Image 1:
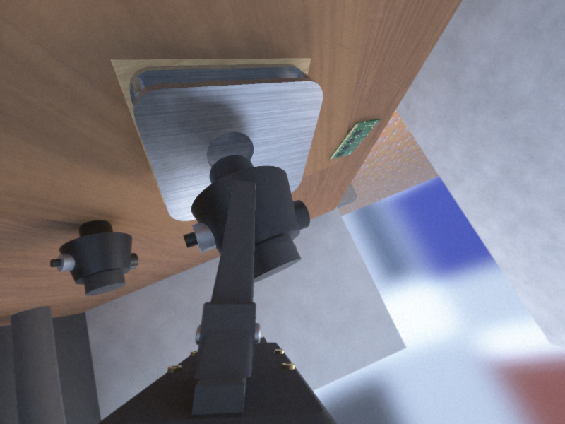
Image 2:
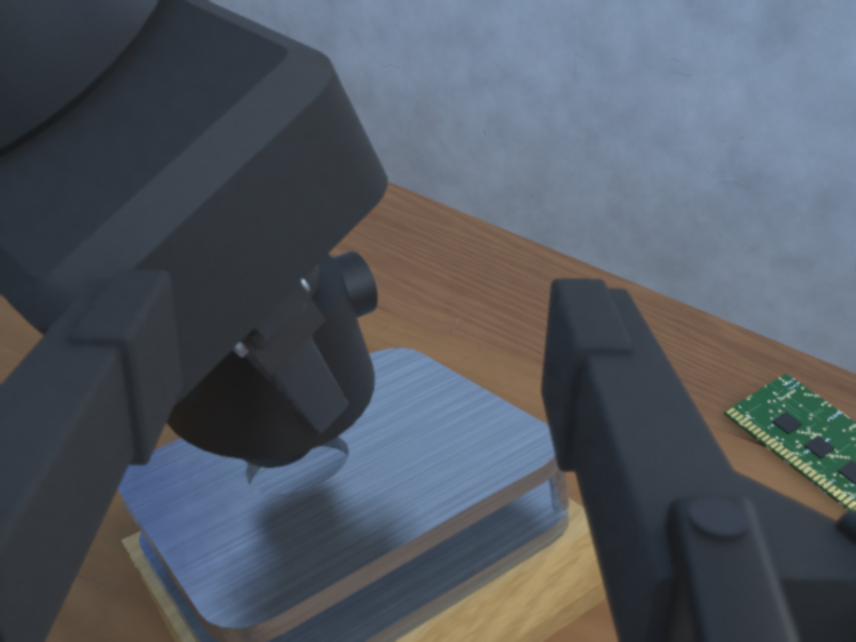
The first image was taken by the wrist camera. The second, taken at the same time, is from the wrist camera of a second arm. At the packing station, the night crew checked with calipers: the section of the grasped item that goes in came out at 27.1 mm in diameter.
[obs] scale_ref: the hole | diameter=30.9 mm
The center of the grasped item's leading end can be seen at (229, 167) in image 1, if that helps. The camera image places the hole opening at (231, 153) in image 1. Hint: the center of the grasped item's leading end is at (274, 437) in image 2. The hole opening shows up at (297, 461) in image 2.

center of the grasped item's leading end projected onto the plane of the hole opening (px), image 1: (223, 156)
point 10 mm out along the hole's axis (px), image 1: (236, 163)
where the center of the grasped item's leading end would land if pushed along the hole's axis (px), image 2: (283, 470)
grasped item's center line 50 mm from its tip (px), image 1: (261, 241)
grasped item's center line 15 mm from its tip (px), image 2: (270, 398)
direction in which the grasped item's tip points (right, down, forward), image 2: [-0.02, 0.79, 0.61]
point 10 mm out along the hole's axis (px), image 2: (289, 432)
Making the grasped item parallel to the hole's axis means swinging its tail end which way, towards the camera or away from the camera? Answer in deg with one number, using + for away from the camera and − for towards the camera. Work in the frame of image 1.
-16
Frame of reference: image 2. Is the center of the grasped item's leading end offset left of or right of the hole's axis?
left
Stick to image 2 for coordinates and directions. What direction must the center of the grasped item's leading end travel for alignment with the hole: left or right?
right
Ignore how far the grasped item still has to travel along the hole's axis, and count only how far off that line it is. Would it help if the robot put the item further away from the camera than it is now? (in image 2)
Yes
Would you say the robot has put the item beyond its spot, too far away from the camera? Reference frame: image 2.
No
